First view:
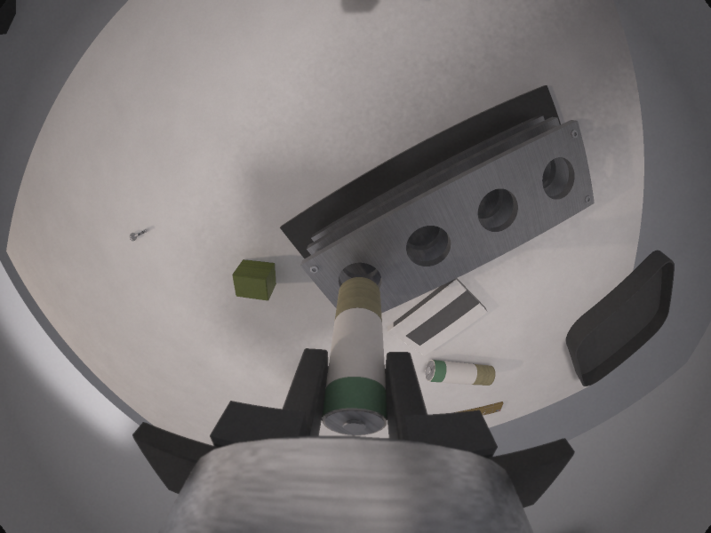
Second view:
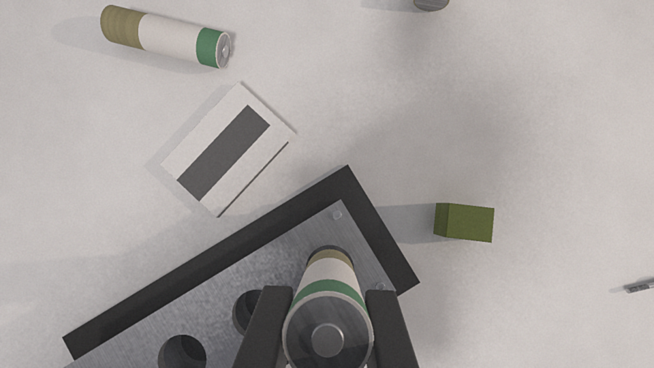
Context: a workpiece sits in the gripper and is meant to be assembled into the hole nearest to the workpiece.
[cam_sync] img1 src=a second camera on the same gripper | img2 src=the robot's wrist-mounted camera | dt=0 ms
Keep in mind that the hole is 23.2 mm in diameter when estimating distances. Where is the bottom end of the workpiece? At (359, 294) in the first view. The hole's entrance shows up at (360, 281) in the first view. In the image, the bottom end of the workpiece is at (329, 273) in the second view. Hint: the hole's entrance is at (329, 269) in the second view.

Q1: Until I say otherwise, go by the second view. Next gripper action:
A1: It's lined up and straight, so slide it straight in.
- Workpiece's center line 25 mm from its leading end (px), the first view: (358, 328)
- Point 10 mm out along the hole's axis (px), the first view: (359, 292)
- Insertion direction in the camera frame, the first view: [0.03, -0.52, 0.85]
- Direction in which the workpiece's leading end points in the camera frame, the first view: [0.03, -0.52, 0.85]
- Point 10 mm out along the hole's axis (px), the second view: (329, 274)
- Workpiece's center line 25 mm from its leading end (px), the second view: (329, 287)
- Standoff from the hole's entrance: 10.5 mm
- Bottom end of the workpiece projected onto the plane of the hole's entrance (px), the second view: (329, 268)
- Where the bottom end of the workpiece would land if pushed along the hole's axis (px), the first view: (359, 282)
